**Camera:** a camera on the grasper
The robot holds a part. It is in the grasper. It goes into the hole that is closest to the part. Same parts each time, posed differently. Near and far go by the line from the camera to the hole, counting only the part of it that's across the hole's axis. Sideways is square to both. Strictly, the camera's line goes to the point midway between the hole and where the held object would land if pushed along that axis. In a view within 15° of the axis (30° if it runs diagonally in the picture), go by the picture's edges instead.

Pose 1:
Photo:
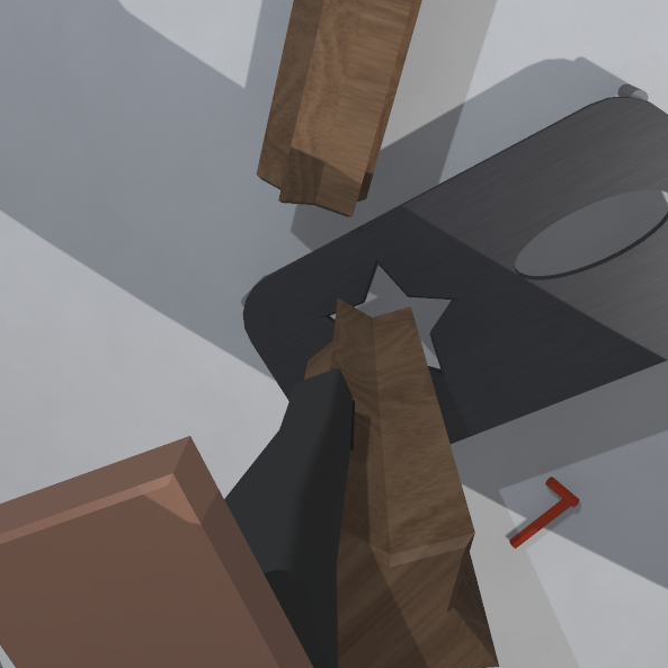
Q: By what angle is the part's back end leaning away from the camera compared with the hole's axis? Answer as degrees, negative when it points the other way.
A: -10
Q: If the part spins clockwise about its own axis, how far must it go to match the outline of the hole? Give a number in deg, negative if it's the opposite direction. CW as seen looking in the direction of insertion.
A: +17
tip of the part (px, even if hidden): [368, 348]
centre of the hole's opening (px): [391, 329]

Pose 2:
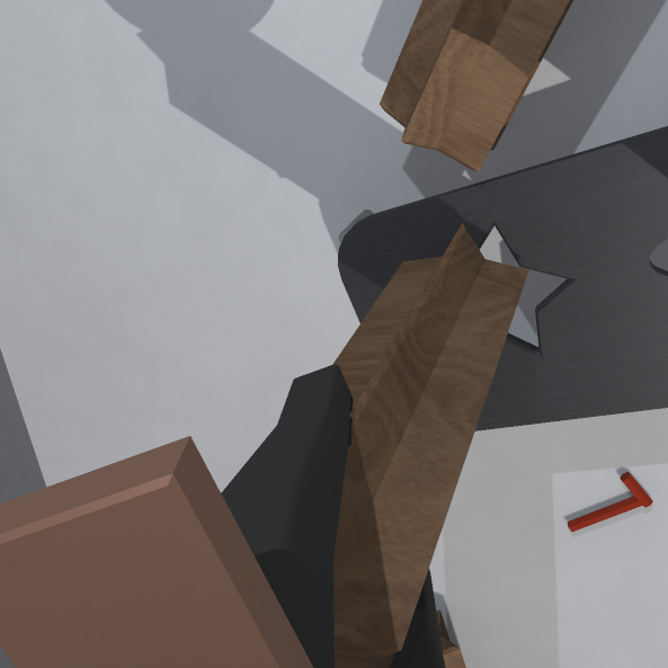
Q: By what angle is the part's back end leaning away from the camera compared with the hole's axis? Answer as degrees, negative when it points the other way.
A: +3
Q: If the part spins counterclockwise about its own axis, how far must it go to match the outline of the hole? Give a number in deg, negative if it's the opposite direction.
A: 0
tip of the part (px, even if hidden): [465, 282]
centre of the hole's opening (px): [494, 297]

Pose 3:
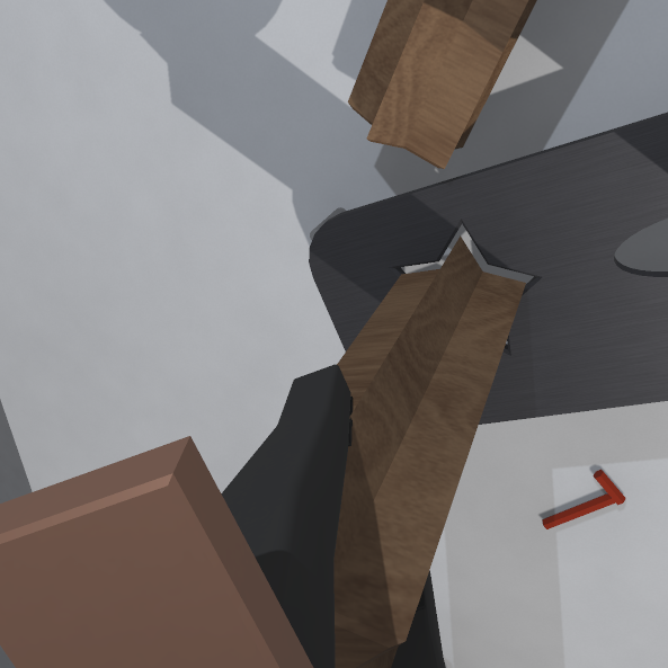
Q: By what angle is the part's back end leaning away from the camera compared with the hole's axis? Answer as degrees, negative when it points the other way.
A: 0
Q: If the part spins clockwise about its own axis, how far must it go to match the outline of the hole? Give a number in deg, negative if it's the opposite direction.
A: 0
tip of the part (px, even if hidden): [463, 295]
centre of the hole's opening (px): [463, 294]

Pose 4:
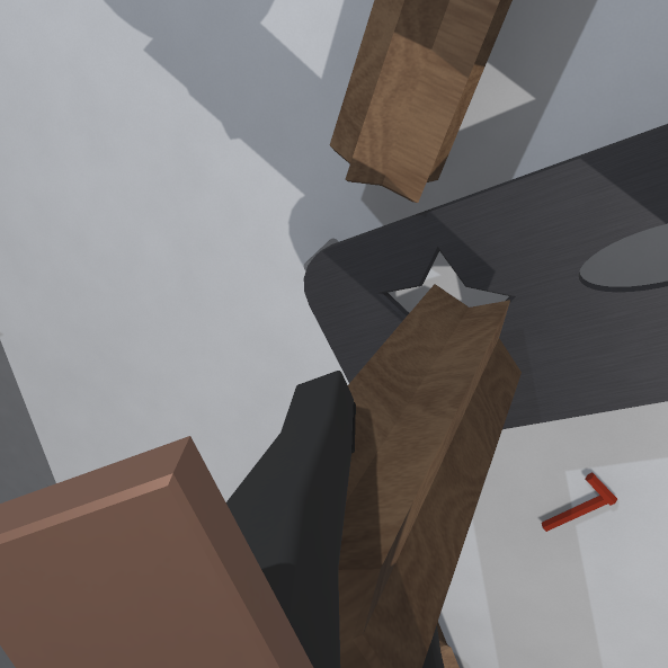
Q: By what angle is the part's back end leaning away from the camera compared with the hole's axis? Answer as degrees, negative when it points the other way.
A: -8
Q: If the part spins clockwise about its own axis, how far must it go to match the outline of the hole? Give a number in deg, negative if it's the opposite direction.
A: +24
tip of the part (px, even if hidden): [464, 338]
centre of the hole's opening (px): [445, 315]

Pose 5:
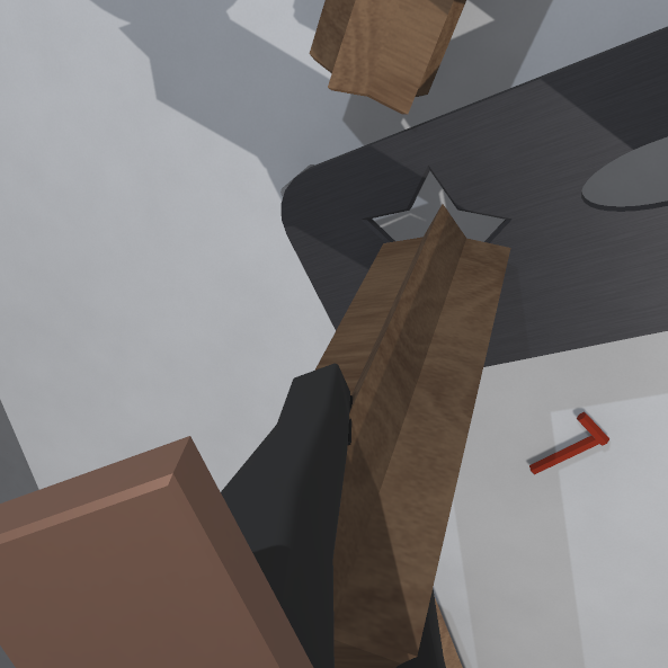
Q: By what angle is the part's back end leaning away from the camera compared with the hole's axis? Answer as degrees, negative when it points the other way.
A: +3
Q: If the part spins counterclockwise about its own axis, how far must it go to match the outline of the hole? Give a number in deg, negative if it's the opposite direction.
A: +2
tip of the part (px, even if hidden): [447, 261]
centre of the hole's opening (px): [435, 242]
